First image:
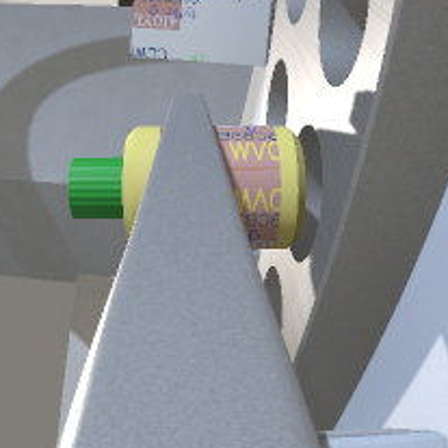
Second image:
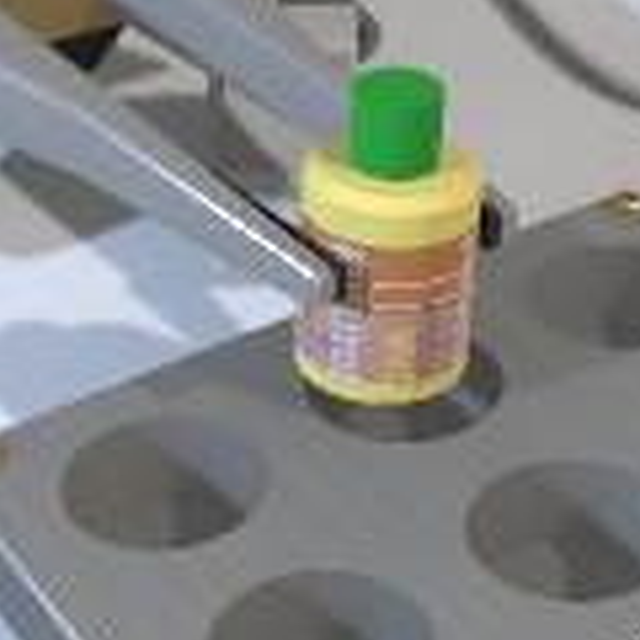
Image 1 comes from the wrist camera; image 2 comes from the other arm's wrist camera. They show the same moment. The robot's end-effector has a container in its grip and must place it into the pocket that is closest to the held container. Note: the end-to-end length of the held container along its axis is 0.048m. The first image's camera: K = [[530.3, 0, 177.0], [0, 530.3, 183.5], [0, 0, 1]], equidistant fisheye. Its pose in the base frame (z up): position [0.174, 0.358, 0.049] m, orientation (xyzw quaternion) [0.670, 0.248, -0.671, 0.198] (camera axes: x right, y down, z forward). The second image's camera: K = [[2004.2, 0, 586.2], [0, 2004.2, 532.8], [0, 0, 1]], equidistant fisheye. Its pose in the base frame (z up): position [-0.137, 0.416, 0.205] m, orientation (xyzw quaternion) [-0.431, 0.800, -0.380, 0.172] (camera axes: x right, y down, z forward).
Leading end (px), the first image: (294, 187)
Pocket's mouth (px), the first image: (302, 193)
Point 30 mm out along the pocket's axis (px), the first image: (169, 184)
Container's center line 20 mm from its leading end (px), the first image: (203, 187)
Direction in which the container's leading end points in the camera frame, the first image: [1.00, 0.00, -0.02]
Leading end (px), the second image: (379, 365)
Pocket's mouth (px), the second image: (404, 381)
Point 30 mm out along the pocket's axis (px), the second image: (403, 218)
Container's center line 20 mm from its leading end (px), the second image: (387, 254)
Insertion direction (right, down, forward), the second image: [-0.05, 0.76, 0.65]
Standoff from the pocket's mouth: 2.8 mm
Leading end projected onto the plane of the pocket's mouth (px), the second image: (380, 380)
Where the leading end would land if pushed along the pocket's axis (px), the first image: (306, 188)

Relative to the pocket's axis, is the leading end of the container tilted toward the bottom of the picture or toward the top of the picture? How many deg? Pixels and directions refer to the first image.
4.2° up

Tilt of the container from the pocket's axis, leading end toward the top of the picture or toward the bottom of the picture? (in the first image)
Up

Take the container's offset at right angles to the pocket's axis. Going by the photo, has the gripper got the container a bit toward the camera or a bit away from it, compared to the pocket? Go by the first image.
A bit toward the camera, 3.6 mm.

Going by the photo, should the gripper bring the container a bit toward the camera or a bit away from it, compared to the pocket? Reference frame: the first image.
A bit away from the camera, 3.6 mm.

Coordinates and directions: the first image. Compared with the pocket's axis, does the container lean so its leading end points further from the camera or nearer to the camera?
Nearer

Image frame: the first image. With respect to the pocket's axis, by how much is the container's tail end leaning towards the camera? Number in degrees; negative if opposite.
-2.3
